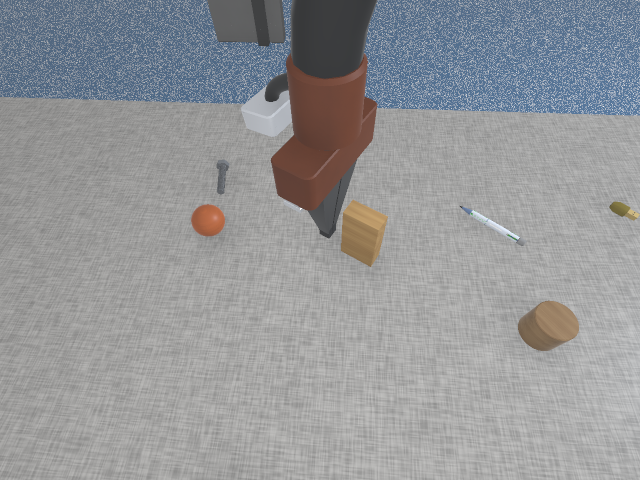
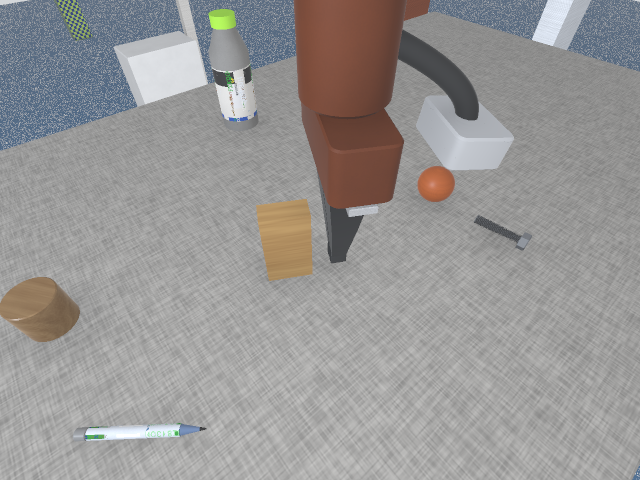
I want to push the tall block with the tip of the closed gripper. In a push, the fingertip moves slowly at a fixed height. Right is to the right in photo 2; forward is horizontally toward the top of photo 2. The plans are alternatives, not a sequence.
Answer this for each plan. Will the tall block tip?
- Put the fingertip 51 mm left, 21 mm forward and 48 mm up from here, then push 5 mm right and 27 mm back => Yes.
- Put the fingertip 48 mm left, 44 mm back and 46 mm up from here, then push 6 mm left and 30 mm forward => Yes.
